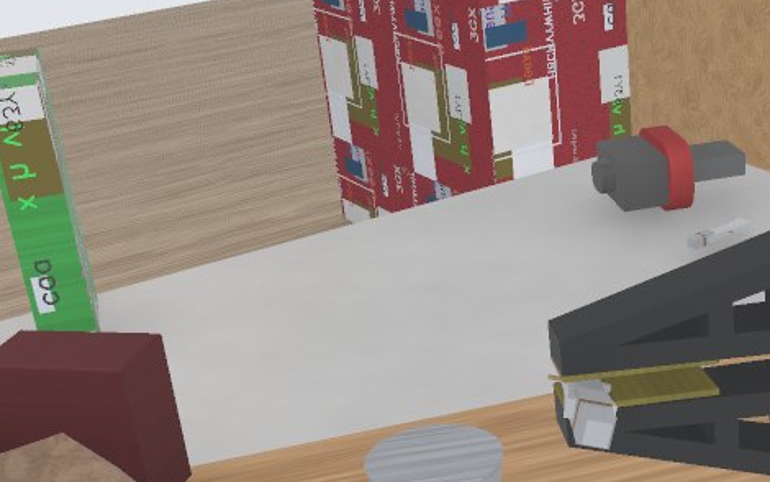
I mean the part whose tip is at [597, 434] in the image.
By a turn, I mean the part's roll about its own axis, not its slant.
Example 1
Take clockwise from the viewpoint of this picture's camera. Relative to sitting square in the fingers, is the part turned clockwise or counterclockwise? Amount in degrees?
clockwise, 16.9°

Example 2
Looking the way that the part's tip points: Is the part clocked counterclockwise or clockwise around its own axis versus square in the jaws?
counterclockwise

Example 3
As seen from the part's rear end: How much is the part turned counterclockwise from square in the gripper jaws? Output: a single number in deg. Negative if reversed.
16.9

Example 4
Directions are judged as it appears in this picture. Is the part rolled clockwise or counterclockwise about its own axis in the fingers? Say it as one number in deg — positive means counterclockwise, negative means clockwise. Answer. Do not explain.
-16.9
